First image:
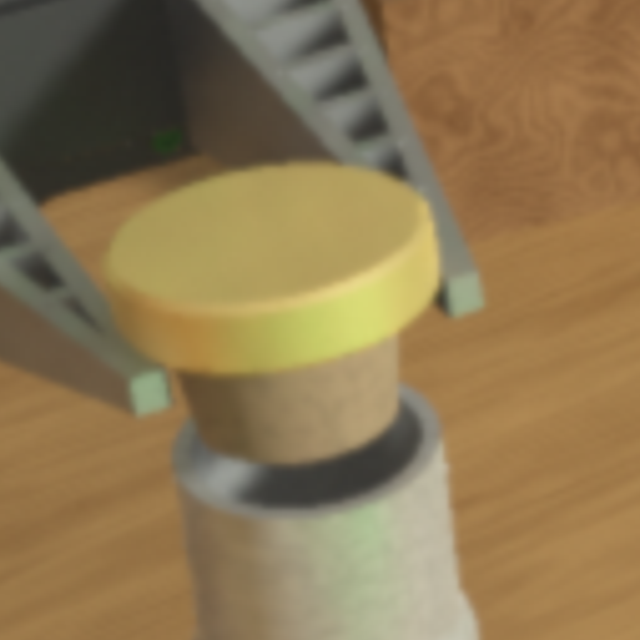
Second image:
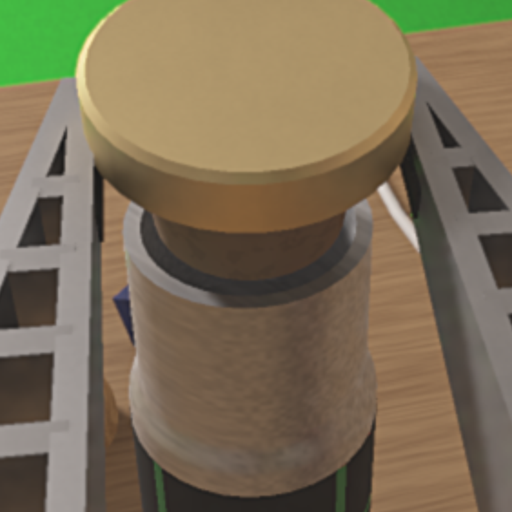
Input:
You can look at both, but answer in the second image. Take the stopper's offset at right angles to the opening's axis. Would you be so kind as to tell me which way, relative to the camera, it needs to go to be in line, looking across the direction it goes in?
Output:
Away from the camera

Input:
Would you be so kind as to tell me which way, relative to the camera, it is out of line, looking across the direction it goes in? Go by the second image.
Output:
Toward the camera

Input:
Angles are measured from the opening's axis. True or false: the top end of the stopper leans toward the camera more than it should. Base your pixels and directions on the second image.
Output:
True

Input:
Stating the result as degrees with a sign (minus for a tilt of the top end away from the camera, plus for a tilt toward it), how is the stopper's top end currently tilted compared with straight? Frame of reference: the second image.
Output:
+6°
